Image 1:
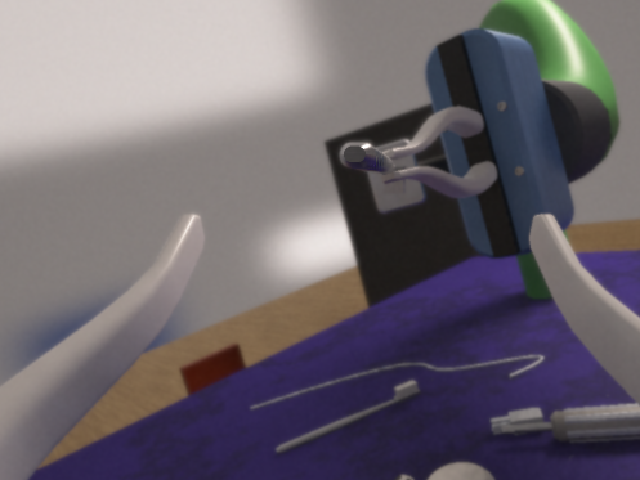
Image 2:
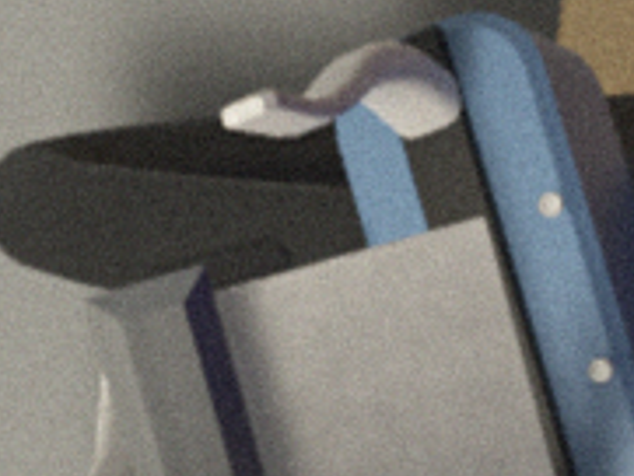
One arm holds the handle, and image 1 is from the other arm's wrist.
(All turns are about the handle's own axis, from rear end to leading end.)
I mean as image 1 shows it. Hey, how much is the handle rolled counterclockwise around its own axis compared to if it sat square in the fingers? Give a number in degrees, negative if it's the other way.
-16
